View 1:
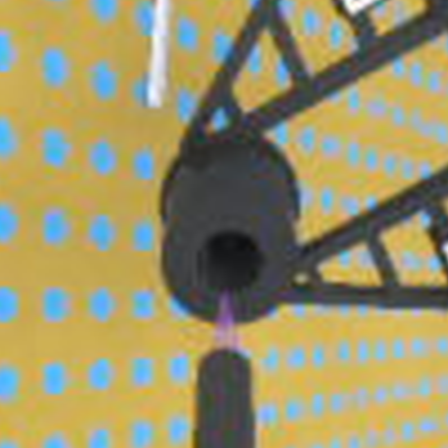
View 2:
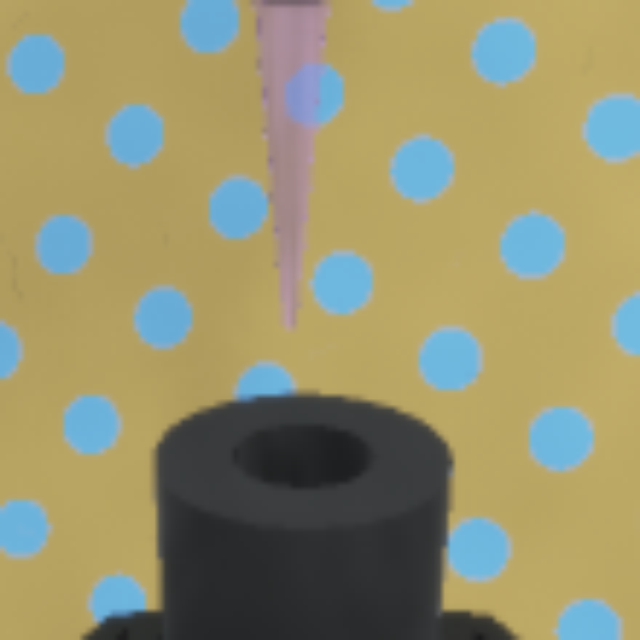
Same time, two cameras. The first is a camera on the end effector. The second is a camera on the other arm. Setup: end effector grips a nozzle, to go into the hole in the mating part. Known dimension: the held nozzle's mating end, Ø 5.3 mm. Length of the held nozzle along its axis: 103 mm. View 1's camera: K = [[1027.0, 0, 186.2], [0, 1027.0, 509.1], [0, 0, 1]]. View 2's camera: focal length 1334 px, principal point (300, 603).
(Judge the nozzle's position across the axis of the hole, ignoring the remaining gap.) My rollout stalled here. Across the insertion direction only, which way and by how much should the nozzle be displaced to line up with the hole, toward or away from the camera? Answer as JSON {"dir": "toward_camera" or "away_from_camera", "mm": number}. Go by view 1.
{"dir": "toward_camera", "mm": 1.8}
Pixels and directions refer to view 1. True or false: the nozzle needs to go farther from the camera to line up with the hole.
False
